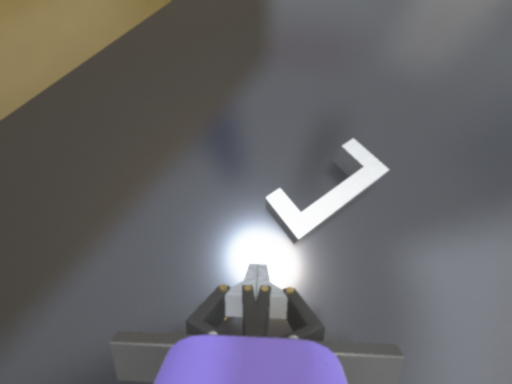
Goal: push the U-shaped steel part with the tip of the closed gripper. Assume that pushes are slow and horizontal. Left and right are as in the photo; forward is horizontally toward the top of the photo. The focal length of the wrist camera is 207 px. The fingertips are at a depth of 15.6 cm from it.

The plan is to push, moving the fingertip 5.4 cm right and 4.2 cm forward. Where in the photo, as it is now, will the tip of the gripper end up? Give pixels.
(322, 217)

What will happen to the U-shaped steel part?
It slides, and turns counterclockwise by about 10° (seen from above).
